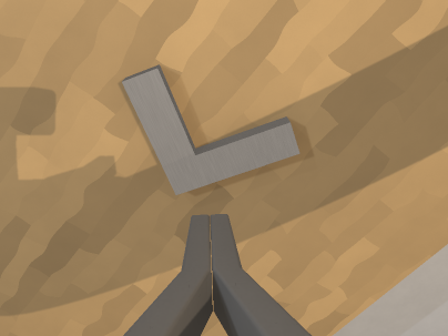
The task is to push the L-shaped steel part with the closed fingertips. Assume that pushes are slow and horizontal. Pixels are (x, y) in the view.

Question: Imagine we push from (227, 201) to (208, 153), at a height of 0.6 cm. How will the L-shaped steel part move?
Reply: It slides along with almost no turn.
